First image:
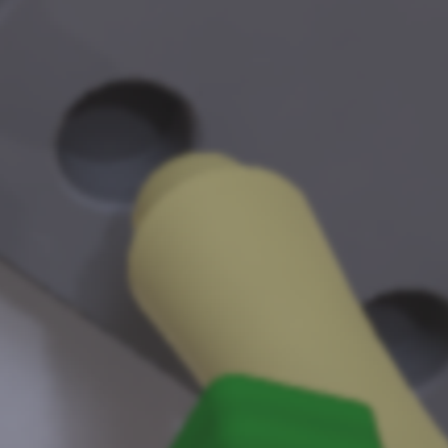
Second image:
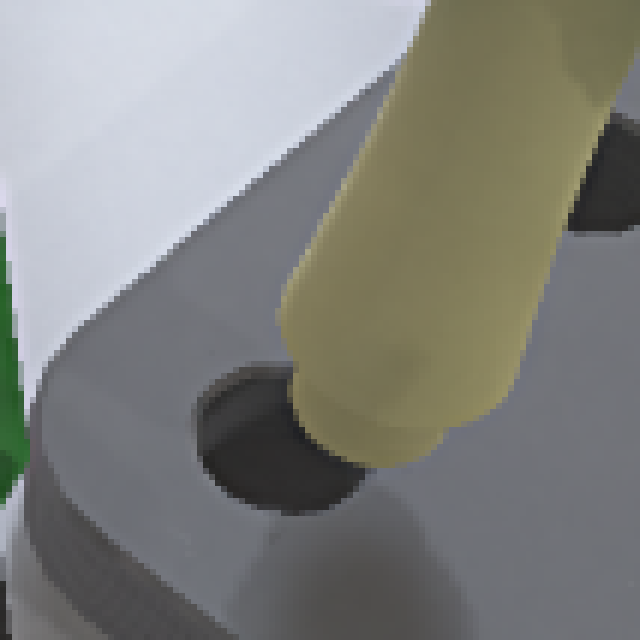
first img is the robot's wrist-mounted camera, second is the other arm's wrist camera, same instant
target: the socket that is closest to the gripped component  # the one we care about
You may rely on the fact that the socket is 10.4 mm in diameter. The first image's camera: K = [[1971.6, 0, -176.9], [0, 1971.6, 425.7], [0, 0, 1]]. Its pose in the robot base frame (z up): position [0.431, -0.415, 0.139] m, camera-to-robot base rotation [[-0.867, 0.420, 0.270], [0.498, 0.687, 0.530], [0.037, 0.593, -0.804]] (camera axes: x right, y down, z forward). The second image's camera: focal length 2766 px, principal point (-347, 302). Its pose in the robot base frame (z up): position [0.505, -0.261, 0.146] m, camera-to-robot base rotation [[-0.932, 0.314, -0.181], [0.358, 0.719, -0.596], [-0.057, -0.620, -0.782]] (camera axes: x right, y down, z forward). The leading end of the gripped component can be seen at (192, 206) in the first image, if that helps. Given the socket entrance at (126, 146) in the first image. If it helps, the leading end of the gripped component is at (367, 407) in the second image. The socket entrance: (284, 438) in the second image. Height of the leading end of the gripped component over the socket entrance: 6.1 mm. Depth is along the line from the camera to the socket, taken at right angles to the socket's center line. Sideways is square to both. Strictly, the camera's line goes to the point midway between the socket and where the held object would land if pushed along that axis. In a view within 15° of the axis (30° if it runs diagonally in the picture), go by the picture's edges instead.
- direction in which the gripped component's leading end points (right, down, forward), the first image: [-0.15, -0.56, 0.81]
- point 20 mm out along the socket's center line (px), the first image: (174, 290)
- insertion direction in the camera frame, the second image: [0.06, 0.62, 0.78]
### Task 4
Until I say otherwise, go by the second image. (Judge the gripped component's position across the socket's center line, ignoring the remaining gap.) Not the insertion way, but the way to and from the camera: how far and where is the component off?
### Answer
1 mm too close to the camera
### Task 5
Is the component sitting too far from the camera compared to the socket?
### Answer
No
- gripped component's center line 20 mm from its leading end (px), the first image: (284, 352)
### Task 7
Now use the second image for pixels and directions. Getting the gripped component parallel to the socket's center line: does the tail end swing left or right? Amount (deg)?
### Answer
left, 6°
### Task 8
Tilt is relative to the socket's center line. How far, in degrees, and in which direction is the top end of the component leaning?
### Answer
6° to the right
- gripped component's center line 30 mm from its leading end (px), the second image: (523, 45)
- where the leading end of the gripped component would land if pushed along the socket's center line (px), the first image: (176, 165)
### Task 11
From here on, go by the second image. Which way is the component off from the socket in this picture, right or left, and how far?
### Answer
Right, 4 mm
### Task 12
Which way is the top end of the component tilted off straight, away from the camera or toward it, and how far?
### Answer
Away from the camera, 3 degrees
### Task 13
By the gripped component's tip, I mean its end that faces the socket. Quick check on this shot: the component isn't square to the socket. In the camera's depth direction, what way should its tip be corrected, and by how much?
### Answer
Away from the camera, 3°
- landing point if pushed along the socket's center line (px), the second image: (352, 467)
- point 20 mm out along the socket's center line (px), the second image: (329, 226)
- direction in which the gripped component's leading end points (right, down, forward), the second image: [-0.06, 0.63, 0.77]
